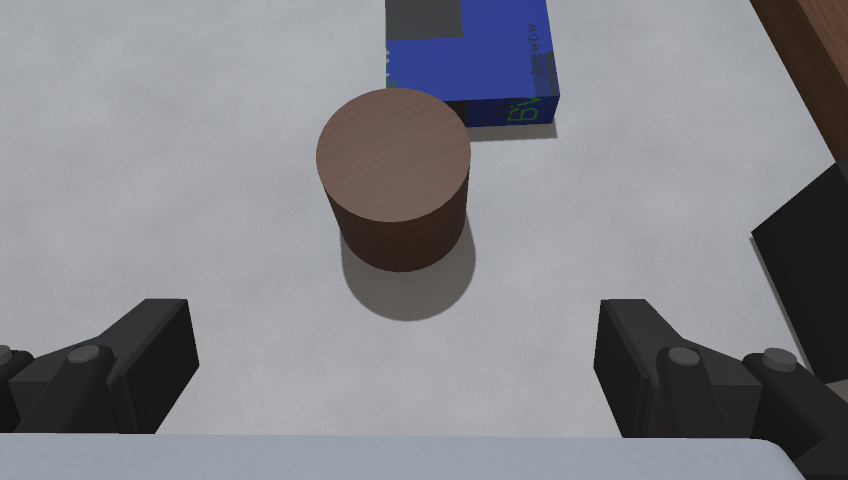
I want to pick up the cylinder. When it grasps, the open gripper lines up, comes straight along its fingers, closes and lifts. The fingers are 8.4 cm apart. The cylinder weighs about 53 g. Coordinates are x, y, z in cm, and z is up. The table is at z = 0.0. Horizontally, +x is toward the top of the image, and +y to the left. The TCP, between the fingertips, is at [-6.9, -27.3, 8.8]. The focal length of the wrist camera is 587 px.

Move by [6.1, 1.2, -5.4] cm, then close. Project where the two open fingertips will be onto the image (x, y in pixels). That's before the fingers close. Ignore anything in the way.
[249, 193] and [501, 192]

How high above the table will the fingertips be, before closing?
3.4 cm

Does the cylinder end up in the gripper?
Yes

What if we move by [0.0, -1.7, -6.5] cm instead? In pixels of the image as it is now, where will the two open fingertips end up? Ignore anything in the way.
[330, 382] and [601, 384]

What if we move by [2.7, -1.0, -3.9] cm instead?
[294, 272] and [587, 272]
